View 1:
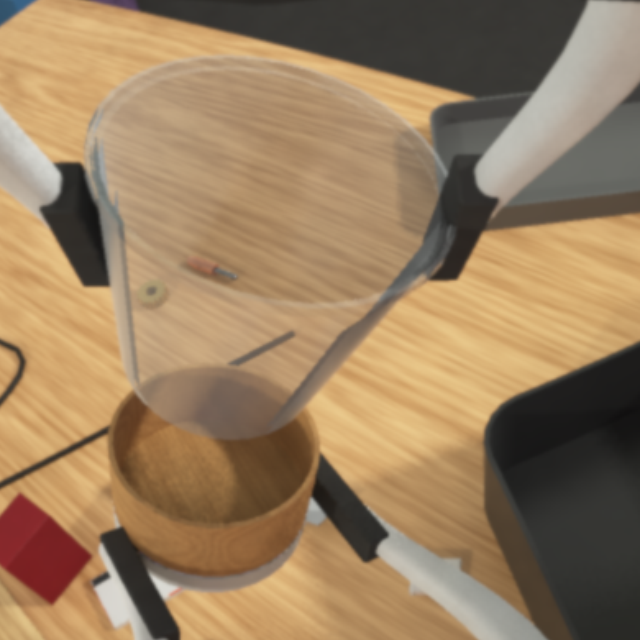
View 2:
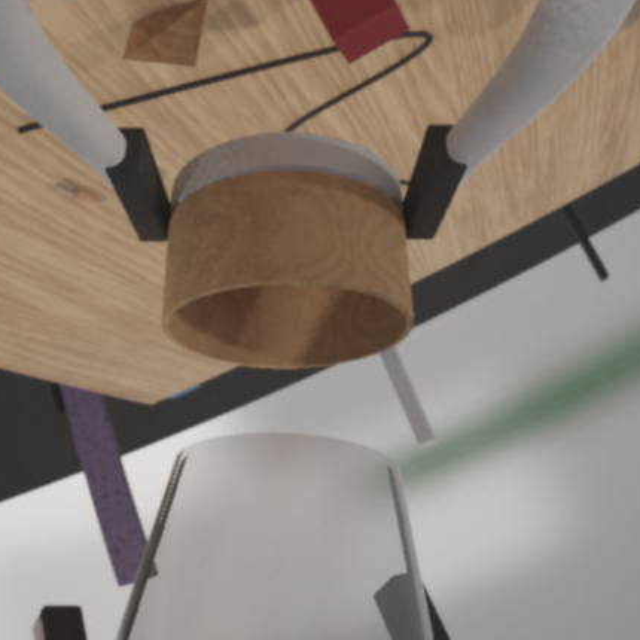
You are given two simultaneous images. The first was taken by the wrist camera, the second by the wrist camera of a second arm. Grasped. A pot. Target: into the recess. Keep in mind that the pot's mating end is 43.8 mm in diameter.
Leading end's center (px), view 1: [220, 354]
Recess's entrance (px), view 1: [214, 439]
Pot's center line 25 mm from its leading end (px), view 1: [242, 278]
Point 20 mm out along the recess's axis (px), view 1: [217, 384]
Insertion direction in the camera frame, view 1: [-0.07, 0.81, 0.58]
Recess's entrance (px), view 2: [287, 331]
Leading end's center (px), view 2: [287, 473]
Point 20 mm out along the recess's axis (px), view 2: [287, 425]
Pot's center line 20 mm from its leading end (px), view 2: [280, 572]
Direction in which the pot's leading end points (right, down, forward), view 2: [0.07, -0.76, 0.65]
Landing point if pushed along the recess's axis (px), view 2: [286, 331]
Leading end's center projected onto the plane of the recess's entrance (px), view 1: [214, 438]
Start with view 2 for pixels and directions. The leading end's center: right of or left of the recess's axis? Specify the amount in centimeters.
0.02 cm left
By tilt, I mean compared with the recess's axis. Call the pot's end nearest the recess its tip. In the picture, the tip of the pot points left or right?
right
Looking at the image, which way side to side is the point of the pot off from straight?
Right
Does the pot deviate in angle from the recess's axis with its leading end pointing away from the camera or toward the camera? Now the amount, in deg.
10° away
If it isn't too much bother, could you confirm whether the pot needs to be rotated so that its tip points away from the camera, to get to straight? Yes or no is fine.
No
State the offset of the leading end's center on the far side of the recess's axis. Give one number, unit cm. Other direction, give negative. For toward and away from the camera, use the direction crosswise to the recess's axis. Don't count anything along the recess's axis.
0.01
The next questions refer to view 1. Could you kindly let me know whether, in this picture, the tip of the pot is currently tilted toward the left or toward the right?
The tip is tilted toward the left.
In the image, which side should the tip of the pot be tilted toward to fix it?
Right
